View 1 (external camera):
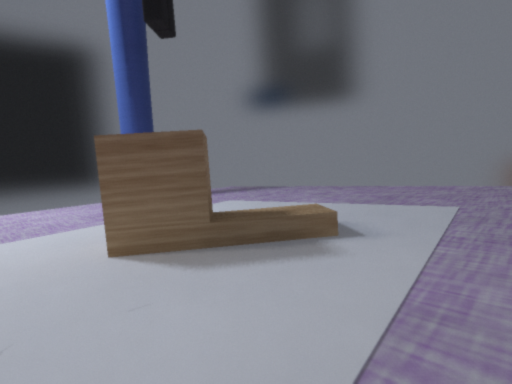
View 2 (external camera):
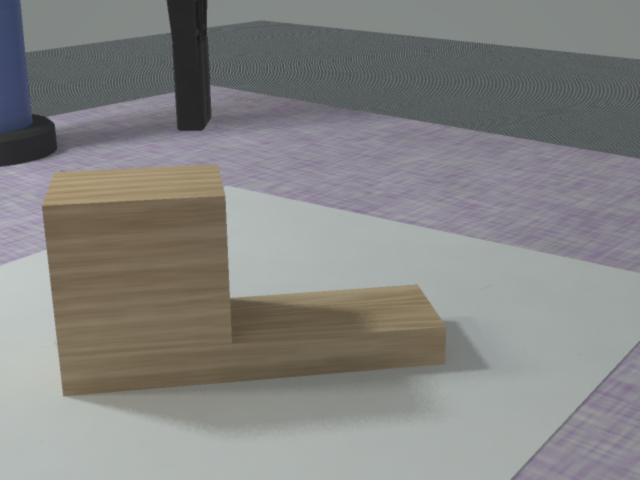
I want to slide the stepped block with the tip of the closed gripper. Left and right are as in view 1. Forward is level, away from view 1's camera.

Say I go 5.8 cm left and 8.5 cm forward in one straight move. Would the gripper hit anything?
No.
